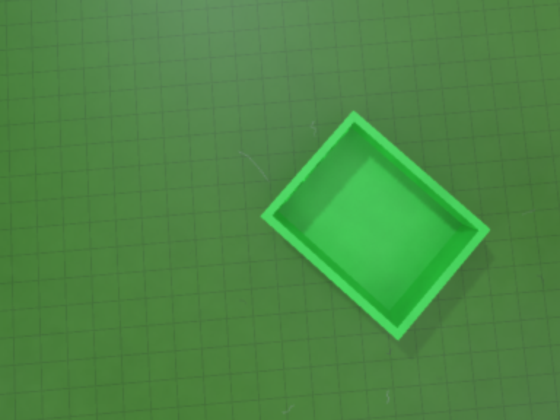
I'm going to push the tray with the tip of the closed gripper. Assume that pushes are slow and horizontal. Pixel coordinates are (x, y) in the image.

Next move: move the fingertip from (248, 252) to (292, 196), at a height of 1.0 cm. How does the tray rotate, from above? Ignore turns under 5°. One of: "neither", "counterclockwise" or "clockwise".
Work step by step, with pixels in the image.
In the image, it goes mostly up.
The center of mass is at (371, 219).
The push's line passes left of the center of mass.
Pushing up, left of the center of mass, turns it clockwise.
Answer: clockwise
